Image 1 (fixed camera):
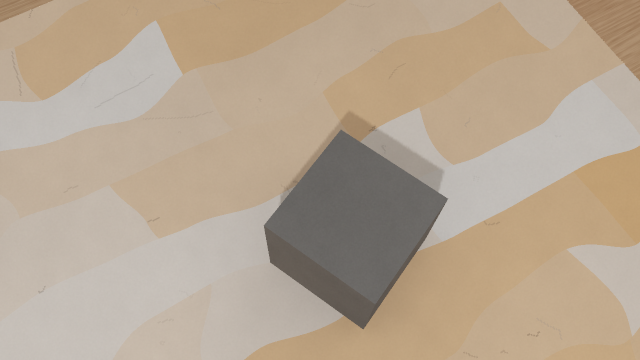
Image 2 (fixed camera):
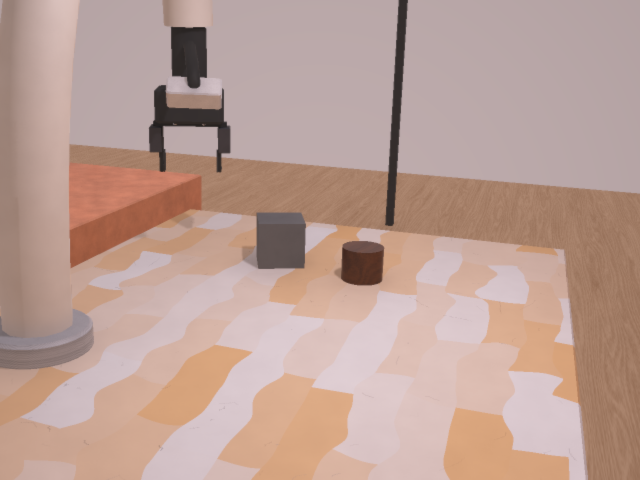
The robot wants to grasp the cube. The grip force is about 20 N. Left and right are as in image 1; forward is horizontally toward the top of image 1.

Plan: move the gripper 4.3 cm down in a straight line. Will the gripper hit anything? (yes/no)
no
